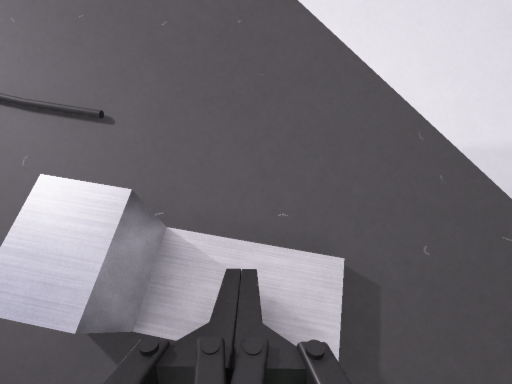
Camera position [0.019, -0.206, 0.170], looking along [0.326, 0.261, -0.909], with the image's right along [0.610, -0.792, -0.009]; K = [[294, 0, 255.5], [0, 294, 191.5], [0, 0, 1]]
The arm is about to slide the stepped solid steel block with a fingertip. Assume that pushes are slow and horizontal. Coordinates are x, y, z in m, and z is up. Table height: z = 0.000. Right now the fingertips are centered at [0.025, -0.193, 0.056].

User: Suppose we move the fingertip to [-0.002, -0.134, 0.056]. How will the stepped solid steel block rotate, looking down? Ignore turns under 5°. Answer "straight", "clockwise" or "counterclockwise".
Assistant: straight

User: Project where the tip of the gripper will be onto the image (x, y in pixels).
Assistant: [81, 249]

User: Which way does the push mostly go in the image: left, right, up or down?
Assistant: left

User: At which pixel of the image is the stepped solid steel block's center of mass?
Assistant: [145, 272]

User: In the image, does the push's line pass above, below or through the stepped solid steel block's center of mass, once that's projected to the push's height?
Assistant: Through it

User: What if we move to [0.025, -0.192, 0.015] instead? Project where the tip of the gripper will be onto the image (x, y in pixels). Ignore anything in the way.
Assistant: [245, 297]

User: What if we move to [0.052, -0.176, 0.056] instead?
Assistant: [250, 210]

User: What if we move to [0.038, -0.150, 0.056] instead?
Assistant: [181, 198]

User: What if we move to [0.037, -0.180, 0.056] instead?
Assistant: [234, 243]

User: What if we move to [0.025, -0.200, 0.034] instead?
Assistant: [258, 306]

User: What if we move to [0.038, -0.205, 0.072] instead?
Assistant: [293, 273]

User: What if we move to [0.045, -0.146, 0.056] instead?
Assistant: [185, 181]

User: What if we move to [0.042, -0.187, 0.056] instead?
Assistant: [256, 245]
